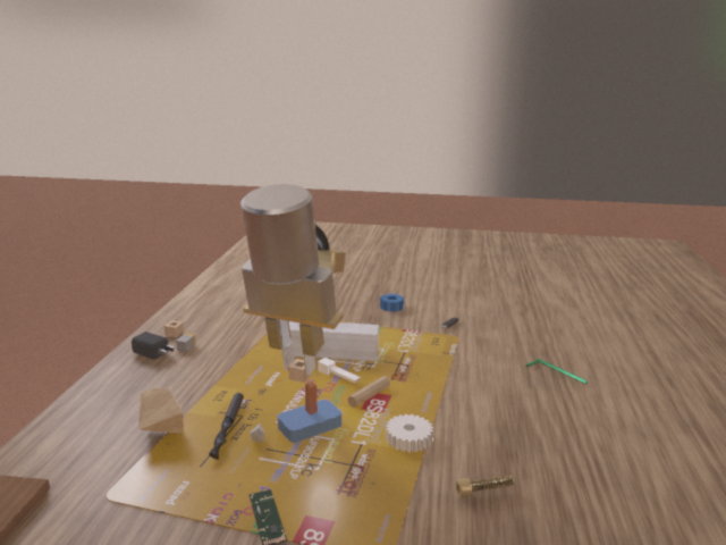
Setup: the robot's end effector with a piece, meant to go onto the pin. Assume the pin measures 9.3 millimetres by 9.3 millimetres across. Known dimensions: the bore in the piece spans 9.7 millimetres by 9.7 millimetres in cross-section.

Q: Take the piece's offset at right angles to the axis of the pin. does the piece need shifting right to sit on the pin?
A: yes
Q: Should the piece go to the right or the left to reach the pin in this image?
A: The right
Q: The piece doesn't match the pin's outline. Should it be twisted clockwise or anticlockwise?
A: clockwise
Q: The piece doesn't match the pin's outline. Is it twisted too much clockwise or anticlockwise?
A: anticlockwise
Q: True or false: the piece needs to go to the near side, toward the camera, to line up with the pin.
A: True
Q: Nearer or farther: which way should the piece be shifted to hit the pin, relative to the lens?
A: Nearer
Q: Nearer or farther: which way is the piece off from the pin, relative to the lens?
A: Farther
